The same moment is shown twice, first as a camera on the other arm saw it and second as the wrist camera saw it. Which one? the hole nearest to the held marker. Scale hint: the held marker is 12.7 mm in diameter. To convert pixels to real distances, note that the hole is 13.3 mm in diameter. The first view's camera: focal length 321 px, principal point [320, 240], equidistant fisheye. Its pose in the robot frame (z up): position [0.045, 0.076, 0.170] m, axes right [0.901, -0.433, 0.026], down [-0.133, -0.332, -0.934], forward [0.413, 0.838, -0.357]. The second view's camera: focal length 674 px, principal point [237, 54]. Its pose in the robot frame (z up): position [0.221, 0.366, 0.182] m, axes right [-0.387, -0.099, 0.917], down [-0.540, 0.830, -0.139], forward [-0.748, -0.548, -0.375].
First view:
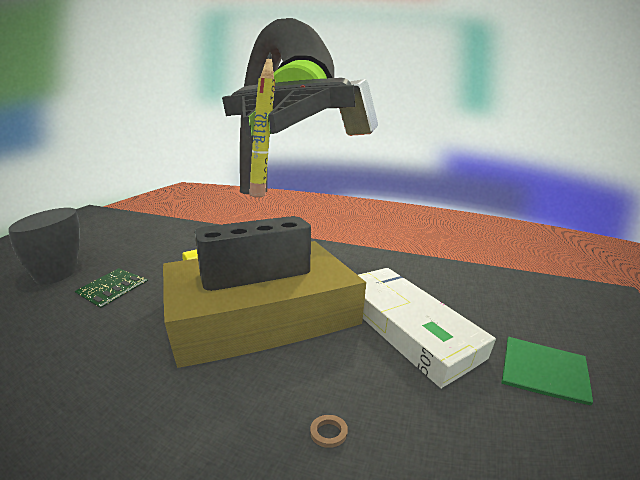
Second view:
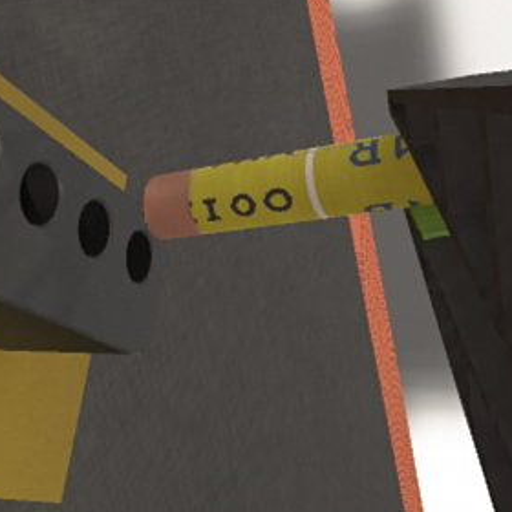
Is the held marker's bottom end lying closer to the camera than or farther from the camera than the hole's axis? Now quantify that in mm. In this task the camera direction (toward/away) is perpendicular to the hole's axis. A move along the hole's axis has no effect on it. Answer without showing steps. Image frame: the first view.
Farther, 1.8 mm
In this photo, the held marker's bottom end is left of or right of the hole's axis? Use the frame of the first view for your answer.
Left
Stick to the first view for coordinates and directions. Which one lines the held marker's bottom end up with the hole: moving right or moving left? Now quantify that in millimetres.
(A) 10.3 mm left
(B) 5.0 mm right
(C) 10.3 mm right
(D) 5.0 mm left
B
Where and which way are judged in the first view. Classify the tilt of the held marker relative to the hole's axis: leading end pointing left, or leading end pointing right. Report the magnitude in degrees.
Left, 5°
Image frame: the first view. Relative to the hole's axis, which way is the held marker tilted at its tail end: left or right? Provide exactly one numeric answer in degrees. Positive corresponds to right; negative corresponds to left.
5
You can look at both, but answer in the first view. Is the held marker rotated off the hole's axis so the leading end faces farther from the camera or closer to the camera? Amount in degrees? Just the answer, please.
Farther, 2°
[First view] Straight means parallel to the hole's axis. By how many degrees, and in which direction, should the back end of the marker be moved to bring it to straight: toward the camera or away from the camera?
2°, away from the camera
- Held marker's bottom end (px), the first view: [257, 195]
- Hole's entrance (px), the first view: [264, 227]
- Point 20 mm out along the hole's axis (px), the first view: [263, 203]
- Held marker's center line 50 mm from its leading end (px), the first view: [261, 133]
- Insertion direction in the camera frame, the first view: [-0.03, 0.93, 0.36]
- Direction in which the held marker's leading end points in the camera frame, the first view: [-0.11, 0.92, 0.37]
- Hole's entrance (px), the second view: [42, 193]
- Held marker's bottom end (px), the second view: [156, 207]
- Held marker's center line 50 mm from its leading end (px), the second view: [400, 170]
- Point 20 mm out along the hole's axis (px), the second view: [121, 187]
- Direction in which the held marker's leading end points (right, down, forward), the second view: [-0.89, 0.22, 0.40]
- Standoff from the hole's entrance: 26.5 mm
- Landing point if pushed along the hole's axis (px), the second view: [50, 214]
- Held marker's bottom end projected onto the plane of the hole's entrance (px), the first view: [258, 227]
